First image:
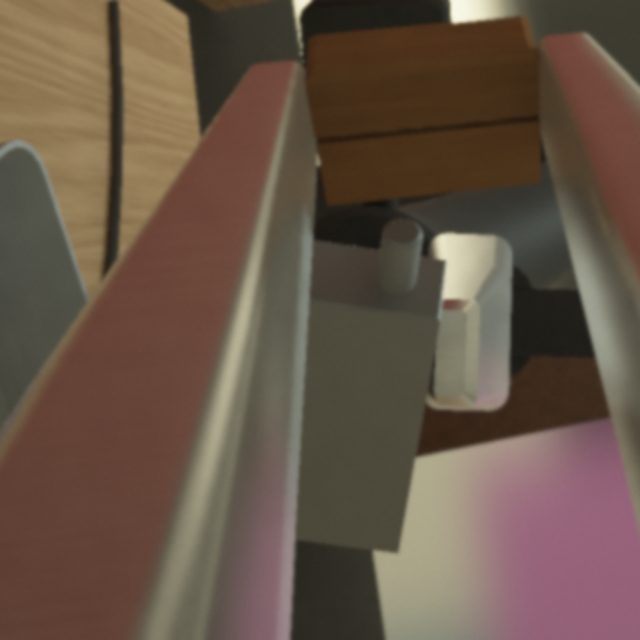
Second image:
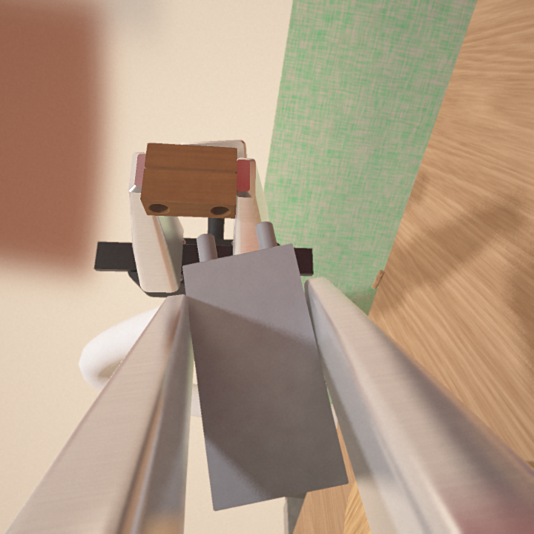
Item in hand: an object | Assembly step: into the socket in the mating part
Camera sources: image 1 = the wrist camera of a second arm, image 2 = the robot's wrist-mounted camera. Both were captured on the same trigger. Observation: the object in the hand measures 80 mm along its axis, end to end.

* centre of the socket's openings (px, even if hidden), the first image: (432, 171)
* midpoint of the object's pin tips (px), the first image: (335, 221)
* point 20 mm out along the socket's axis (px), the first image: (440, 260)
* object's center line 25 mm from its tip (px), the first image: (327, 328)
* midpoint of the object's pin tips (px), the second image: (234, 230)
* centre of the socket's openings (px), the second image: (190, 210)
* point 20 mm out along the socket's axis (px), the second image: (186, 265)
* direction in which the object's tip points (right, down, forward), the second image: [-0.19, -0.93, 0.32]
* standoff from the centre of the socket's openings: 6.0 mm
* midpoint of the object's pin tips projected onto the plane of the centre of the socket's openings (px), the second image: (234, 215)
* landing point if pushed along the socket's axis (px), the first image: (330, 192)
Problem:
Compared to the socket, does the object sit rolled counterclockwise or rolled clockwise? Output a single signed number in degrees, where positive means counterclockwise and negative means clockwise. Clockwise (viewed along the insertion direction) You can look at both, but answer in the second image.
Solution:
10
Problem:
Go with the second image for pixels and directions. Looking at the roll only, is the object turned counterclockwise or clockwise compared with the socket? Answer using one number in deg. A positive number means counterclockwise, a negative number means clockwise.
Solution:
10
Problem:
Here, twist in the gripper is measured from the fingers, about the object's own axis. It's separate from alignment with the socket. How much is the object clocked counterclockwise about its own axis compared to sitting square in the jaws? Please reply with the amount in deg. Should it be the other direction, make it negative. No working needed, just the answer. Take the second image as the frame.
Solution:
5
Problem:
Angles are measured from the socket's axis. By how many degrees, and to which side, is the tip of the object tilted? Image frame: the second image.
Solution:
10° to the left
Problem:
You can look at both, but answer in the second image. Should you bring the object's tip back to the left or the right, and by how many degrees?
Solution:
The right, 10°
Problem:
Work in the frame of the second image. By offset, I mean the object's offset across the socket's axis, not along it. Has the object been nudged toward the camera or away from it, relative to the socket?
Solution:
Away from it
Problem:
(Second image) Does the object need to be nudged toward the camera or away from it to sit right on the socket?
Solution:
Toward it
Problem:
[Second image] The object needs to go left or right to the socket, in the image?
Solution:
Left
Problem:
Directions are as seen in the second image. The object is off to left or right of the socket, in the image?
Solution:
Right
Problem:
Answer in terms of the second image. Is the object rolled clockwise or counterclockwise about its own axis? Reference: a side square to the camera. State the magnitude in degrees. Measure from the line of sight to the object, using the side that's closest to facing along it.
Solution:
4° counterclockwise
